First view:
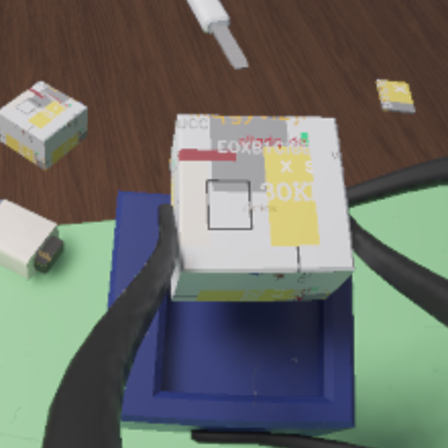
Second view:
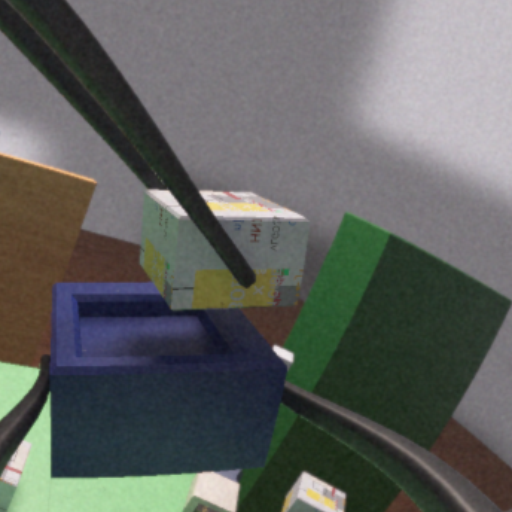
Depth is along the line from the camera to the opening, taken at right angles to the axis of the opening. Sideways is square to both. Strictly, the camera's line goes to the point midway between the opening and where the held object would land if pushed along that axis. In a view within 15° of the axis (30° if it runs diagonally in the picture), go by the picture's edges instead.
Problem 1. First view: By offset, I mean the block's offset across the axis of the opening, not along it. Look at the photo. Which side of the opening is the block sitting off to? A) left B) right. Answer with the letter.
A
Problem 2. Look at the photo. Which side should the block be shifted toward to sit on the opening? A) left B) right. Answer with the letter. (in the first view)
B
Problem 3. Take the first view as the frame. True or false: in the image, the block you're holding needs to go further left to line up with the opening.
False
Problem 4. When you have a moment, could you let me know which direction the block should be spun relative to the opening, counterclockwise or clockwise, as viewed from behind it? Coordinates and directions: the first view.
Clockwise
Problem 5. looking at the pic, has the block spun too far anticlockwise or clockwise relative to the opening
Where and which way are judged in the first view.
anticlockwise
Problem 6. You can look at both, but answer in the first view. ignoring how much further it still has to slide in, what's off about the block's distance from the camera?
it's too far
